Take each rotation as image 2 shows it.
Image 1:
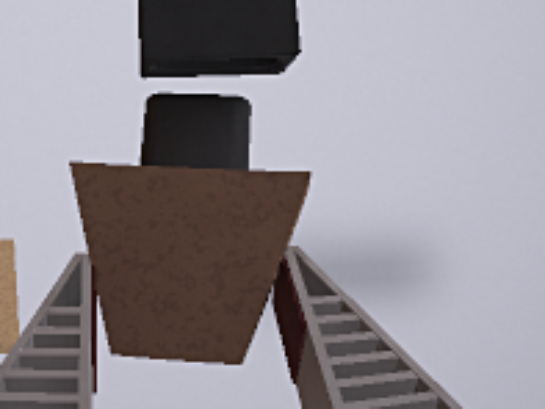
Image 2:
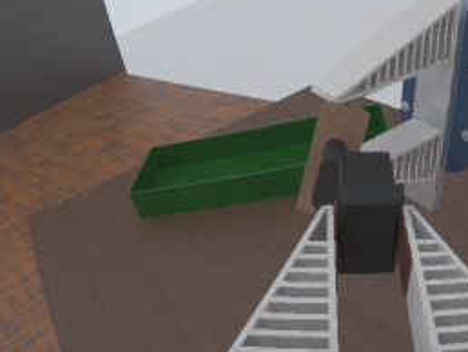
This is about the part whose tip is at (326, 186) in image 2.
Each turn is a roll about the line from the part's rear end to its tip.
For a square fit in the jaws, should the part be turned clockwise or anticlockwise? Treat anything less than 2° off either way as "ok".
anticlockwise
